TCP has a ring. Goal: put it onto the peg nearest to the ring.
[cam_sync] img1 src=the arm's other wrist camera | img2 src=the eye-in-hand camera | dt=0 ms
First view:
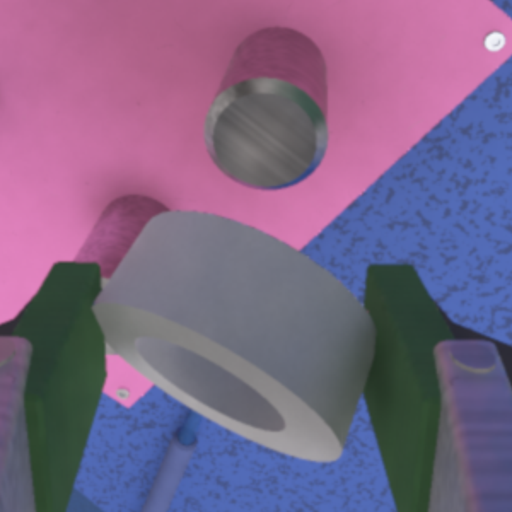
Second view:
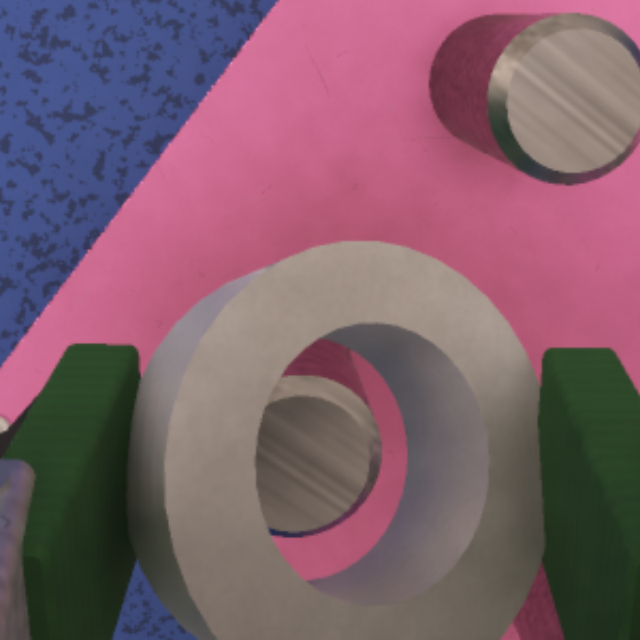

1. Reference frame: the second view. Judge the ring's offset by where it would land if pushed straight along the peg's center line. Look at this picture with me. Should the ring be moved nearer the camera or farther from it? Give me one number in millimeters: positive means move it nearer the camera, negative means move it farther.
-13.5 mm
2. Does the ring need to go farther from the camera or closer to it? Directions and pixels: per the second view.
Farther from the camera, by 13.5 mm.
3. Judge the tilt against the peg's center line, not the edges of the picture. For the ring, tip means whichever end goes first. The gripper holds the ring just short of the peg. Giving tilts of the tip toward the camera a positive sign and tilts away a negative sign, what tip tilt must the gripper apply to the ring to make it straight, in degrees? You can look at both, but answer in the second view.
+21°
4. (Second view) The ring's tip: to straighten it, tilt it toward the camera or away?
Toward, by 21°.
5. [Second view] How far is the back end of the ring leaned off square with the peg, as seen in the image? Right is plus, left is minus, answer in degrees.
23°
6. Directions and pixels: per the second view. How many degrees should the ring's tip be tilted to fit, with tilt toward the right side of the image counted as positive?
23°
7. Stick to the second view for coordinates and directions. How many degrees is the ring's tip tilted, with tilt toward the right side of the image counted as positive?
-23°
